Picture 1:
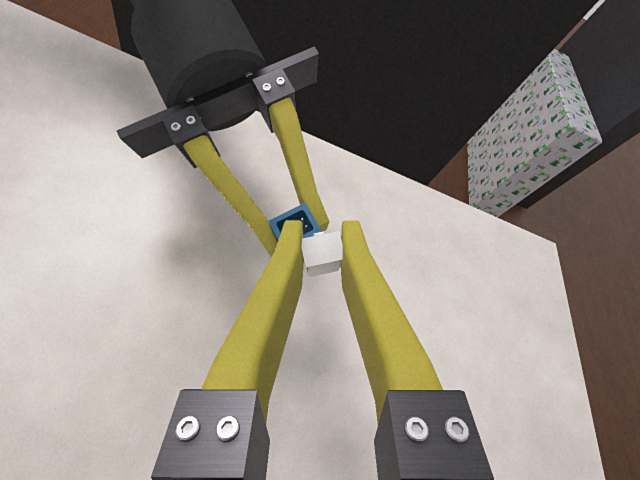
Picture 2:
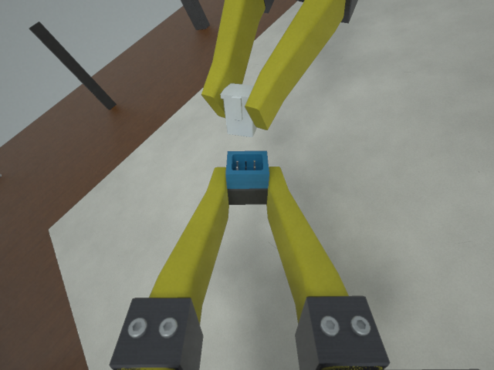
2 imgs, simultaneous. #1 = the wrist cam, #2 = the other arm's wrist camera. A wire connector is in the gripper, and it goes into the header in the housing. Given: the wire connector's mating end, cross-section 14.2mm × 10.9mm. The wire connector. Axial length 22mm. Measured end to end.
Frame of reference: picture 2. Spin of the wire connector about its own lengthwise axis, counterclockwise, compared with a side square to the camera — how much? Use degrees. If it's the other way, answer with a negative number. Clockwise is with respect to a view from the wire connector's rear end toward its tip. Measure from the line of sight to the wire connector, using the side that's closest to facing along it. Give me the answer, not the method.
-18
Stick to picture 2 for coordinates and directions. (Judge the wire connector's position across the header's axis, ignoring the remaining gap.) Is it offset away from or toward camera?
Away
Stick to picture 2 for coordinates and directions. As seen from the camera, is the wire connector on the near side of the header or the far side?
far
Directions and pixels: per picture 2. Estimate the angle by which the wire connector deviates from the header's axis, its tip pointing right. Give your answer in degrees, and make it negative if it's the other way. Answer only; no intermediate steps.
1
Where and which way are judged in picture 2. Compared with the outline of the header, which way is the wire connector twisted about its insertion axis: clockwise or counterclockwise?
It's twisted clockwise.
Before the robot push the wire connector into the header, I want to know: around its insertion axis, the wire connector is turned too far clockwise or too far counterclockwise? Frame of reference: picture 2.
Too far clockwise
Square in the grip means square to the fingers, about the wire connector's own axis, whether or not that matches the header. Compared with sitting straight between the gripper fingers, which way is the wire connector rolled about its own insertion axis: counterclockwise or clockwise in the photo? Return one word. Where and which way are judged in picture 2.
counterclockwise
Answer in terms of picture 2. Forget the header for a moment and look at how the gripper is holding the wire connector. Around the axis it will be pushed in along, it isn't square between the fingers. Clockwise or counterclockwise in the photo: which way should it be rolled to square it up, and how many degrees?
clockwise, 13 degrees
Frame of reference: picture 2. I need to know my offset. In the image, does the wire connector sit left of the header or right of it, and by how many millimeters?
Left of it, 2.1 mm
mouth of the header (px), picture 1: (294, 226)
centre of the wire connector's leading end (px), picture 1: (321, 262)
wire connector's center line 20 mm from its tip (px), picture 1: (322, 250)
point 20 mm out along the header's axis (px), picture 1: (290, 210)
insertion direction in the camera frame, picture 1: [0.01, 0.29, 0.96]
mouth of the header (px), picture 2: (247, 161)
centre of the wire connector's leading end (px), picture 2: (242, 130)
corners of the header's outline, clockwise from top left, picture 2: (232, 154), (262, 153), (263, 170), (231, 170)
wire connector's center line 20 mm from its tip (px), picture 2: (240, 94)
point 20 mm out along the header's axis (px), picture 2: (247, 126)
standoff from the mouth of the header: 2.9 mm
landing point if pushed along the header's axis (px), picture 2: (242, 134)
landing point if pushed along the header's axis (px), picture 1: (321, 263)
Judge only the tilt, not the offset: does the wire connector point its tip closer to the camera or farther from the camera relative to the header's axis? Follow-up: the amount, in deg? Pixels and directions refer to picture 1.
0 degrees
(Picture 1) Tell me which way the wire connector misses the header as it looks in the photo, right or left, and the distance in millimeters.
Right, 9.6 millimeters
